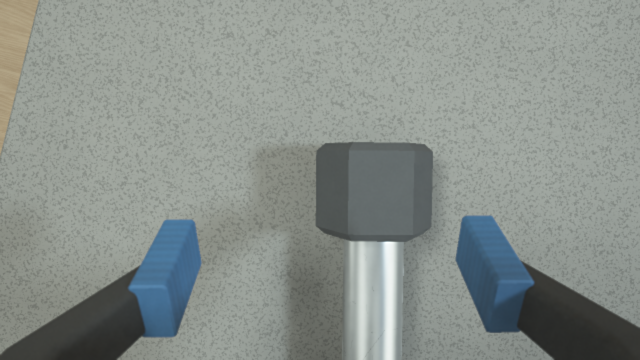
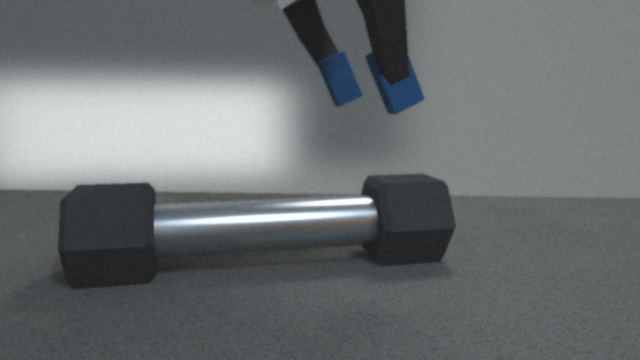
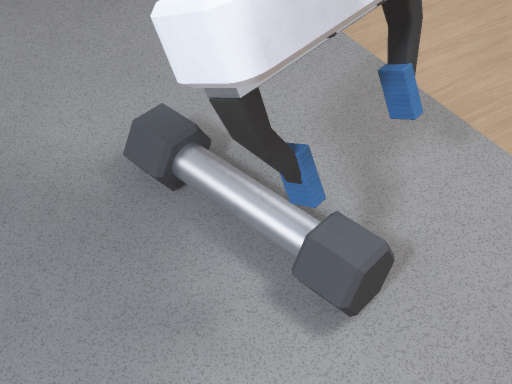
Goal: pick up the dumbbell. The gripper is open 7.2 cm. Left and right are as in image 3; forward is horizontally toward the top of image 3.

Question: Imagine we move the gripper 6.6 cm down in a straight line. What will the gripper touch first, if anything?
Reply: The dumbbell
